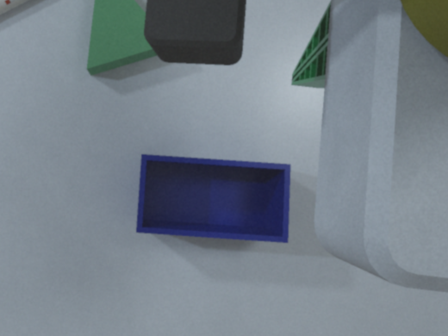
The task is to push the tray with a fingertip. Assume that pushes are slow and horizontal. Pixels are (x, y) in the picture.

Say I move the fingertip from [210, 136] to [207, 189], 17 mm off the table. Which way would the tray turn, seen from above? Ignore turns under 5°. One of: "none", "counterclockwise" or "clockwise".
none
